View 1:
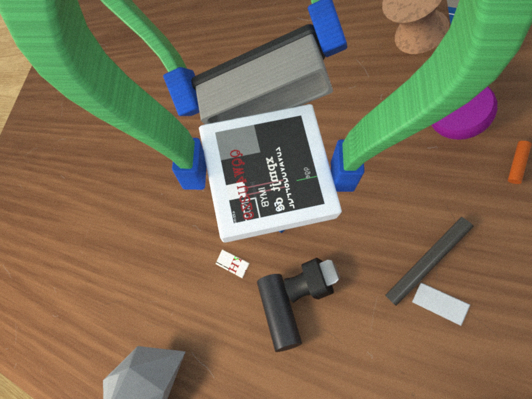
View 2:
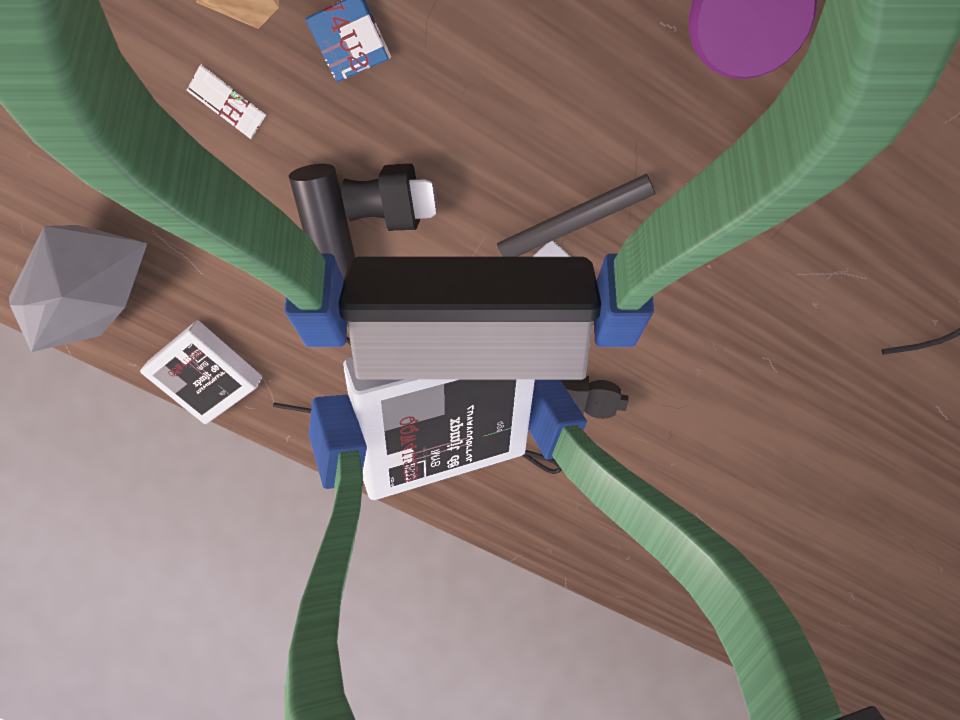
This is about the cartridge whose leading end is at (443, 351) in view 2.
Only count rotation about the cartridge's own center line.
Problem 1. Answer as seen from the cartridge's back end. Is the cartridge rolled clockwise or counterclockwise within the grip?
Clockwise
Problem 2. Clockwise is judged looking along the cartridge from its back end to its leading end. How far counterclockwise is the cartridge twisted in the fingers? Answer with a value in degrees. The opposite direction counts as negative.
-1.5
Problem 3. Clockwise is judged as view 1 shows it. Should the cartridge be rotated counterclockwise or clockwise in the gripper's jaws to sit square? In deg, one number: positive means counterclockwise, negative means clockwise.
1.5
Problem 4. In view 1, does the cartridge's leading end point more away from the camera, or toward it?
Away
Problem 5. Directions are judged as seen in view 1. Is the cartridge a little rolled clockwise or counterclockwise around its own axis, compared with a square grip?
Clockwise
